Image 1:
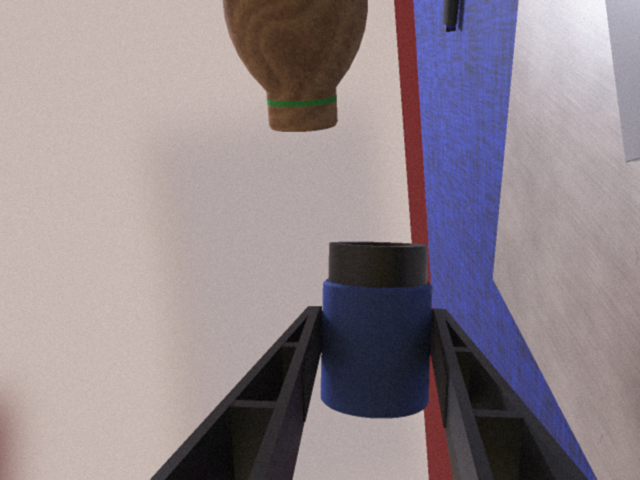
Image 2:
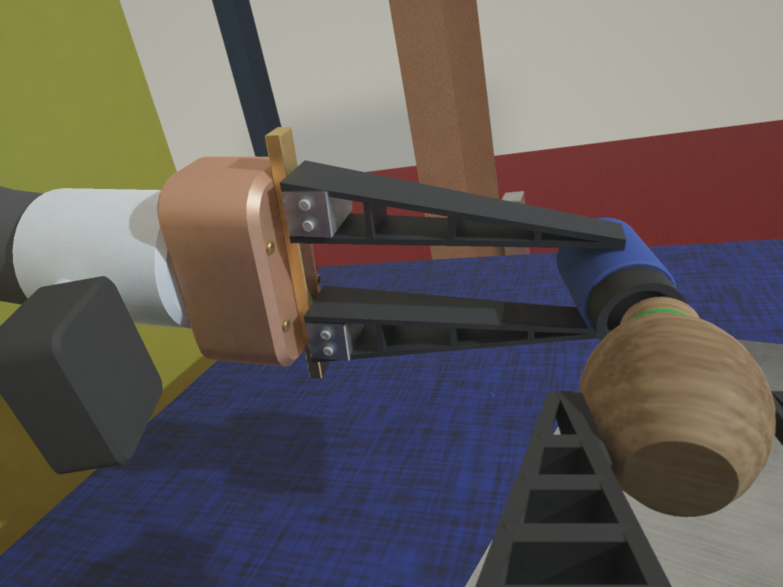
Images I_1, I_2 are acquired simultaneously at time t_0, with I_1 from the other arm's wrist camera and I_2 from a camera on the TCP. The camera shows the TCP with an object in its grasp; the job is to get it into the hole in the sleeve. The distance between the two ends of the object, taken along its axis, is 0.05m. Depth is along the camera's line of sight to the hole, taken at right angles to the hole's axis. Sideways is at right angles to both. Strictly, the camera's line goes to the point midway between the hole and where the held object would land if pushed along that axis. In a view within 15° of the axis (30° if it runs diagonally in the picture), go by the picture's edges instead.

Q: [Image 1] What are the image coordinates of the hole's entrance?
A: [378, 243]
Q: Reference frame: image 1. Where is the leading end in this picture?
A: [303, 126]
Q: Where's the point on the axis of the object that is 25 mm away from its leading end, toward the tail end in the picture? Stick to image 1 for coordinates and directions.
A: [297, 26]
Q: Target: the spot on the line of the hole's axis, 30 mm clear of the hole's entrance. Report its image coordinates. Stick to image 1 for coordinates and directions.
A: [381, 138]
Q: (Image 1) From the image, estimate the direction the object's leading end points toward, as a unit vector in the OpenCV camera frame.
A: [0.05, 0.93, 0.36]
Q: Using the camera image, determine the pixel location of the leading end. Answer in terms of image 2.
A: [659, 327]
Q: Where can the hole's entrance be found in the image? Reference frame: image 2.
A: [641, 321]
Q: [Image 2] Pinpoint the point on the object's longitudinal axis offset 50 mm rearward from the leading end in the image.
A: [678, 478]
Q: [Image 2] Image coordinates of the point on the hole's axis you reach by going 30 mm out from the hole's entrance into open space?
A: [683, 384]
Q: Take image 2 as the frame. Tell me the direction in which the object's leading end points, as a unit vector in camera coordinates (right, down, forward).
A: [0.32, -0.49, 0.81]
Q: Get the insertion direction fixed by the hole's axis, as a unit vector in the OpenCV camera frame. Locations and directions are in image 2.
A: [0.00, -0.53, 0.85]
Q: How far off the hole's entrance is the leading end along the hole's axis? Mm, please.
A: 31.5 mm
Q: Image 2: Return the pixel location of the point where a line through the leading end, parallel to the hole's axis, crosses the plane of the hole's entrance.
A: [616, 266]
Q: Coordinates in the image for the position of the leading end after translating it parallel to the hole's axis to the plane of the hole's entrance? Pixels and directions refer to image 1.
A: [301, 243]
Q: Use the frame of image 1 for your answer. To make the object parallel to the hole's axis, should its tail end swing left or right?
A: right
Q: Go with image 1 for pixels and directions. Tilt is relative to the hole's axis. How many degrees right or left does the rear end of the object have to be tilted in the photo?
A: 4° right.
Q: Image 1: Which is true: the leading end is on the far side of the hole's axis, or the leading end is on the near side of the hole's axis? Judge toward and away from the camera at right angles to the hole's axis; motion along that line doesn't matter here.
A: near side
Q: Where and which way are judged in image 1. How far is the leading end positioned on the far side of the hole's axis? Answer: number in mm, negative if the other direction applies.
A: -9.3
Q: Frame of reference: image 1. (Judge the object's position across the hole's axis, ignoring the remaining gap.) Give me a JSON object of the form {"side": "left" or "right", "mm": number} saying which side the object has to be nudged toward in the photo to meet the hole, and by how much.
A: {"side": "right", "mm": 21.4}
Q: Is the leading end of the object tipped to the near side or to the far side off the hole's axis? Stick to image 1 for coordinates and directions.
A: far side
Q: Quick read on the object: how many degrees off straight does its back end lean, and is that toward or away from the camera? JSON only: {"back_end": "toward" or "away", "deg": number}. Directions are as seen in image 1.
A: {"back_end": "toward", "deg": 19}
